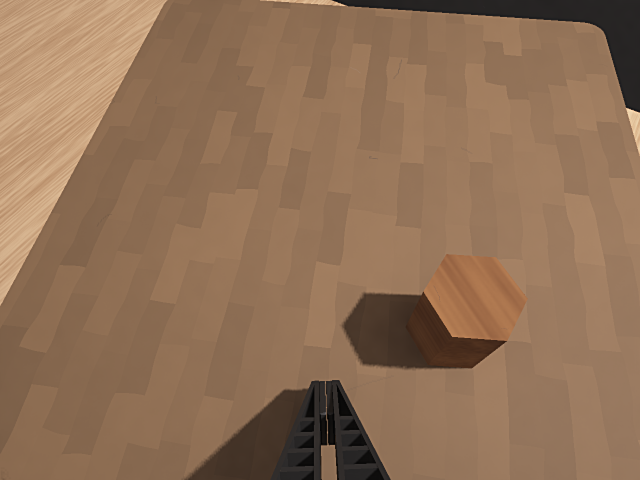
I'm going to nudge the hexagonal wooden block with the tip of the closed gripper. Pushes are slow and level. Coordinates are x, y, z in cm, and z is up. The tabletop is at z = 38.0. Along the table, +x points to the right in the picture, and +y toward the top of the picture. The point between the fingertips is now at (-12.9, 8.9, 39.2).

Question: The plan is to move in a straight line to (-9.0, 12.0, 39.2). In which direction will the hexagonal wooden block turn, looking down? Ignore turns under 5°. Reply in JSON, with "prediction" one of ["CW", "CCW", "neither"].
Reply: {"prediction": "CW"}

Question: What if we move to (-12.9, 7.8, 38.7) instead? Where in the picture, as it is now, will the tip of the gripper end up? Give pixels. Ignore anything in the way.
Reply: (326, 426)
